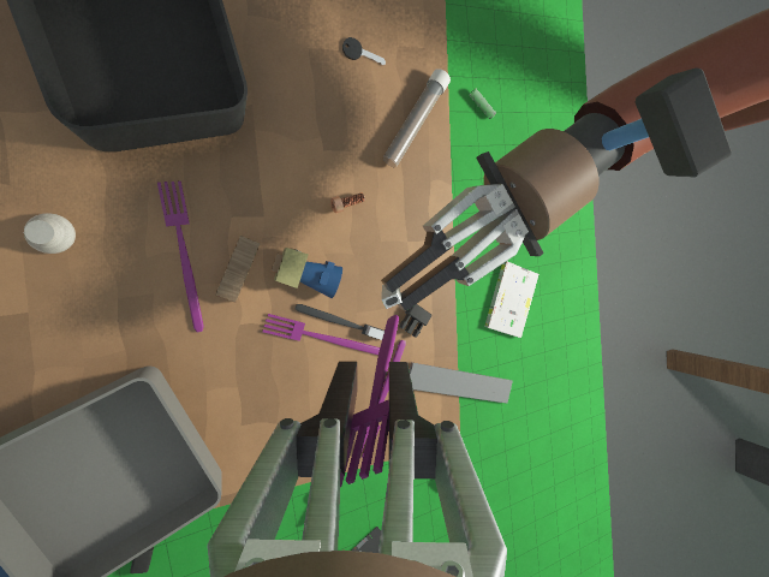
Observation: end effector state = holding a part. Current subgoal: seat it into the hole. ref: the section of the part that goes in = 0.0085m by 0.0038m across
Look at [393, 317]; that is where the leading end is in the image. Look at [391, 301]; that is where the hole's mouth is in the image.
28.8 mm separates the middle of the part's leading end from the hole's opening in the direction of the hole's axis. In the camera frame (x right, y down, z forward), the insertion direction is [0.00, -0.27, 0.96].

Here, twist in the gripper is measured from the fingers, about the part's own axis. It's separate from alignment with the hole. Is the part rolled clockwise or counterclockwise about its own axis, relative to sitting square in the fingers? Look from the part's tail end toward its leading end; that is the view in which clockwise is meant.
Counterclockwise
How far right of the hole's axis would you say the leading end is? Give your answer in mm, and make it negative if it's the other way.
0.6
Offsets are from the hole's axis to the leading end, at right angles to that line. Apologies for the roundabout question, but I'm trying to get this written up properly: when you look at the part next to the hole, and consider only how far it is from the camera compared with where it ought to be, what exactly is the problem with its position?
It's too far from the camera
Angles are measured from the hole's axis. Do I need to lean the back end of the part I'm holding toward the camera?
Yes.
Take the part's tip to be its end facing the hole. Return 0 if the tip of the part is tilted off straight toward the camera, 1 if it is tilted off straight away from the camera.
0
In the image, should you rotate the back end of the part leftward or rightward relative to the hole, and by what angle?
Rightward, 7°
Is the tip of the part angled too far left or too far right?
Too far right
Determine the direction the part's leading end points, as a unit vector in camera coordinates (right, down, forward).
[0.11, -0.32, 0.94]
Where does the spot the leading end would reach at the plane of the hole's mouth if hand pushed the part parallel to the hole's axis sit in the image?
[392, 303]
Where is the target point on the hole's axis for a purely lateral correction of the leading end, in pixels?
[392, 314]
